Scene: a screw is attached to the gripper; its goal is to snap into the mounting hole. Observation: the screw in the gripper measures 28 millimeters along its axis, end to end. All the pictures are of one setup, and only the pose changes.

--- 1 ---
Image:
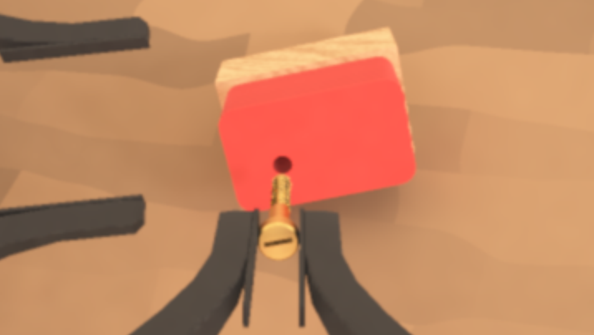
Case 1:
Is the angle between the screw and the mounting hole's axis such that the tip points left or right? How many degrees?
0°

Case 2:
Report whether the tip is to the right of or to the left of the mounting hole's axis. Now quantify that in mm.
0.0 mm
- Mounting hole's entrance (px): (282, 164)
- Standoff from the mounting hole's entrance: 10.2 mm

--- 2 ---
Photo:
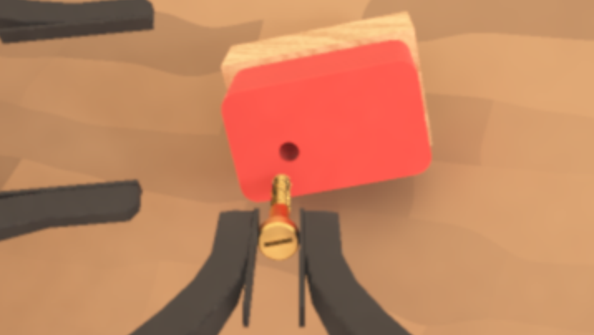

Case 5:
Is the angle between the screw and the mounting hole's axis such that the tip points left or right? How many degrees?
Left, 2°

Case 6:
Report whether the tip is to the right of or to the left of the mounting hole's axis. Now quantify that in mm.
Left, 0.5 mm
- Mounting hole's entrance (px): (288, 151)
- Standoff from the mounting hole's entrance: 0.6 mm

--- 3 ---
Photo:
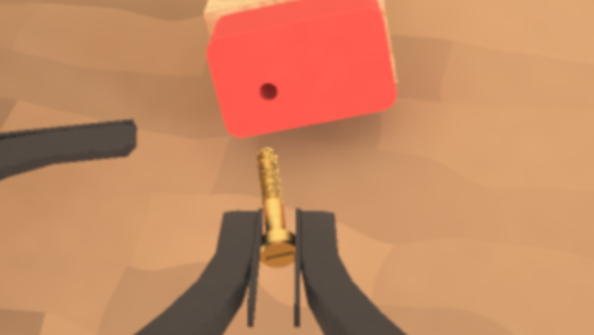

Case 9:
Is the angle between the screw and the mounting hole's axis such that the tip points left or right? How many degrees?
Left, 8°

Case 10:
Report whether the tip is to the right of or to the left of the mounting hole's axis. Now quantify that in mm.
Right, 0.8 mm
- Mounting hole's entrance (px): (268, 91)
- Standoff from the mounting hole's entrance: 25.2 mm
